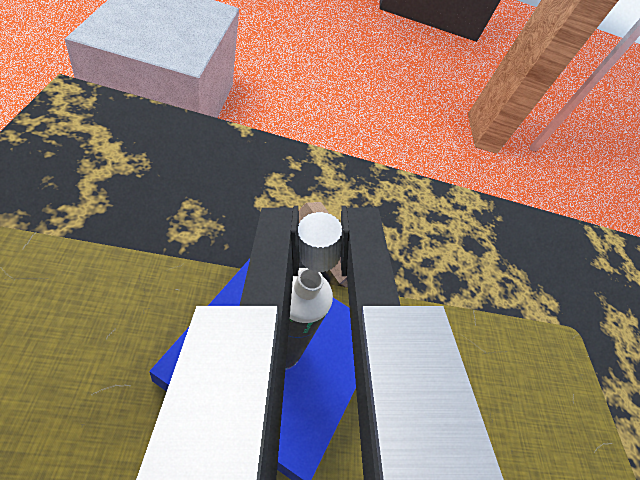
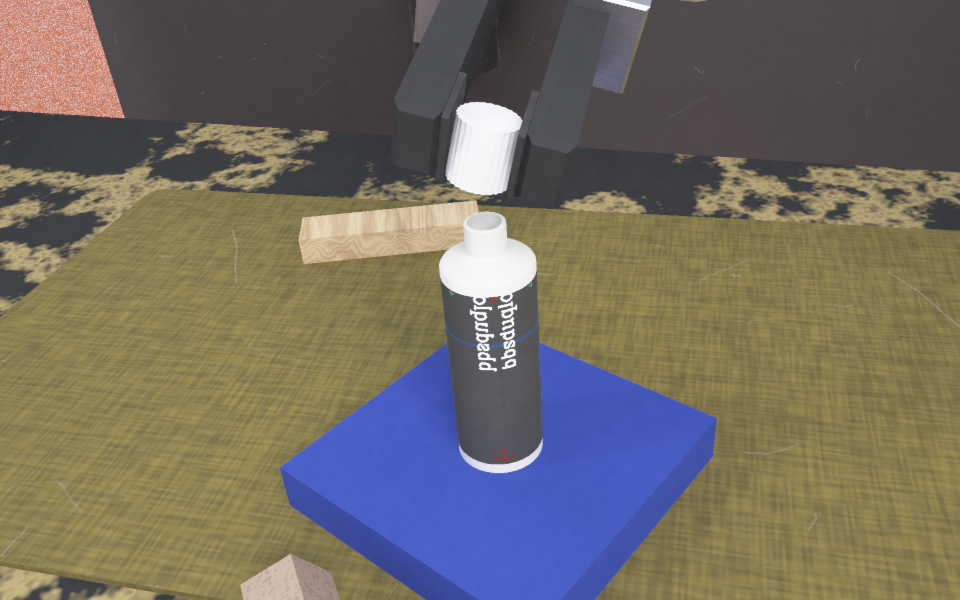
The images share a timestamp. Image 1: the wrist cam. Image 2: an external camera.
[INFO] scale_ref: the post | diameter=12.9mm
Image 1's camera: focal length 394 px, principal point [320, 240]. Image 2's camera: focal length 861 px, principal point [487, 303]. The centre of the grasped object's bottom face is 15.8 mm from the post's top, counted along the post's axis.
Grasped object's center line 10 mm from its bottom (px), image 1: [319, 241]
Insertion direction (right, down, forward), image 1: [-0.25, 0.58, 0.77]
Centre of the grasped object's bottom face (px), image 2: [477, 178]
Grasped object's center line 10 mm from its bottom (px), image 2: [483, 146]
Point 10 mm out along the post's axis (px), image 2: [482, 191]
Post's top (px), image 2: [484, 221]
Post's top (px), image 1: [310, 278]
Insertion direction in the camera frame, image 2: [0.06, 0.83, 0.56]
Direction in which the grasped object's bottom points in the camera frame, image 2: [-0.19, 0.79, 0.58]
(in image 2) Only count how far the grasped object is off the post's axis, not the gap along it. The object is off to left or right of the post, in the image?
Left
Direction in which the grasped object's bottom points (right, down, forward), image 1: [0.00, 0.59, 0.81]
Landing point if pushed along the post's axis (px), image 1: [311, 272]
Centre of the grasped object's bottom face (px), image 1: [319, 254]
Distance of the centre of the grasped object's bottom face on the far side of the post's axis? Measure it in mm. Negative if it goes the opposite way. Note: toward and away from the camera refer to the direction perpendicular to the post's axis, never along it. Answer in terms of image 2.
-3.2
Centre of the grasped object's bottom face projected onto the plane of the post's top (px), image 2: [481, 227]
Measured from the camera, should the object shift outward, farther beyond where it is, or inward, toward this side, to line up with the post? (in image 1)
Inward
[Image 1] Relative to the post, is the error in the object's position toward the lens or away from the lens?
Away from the lens
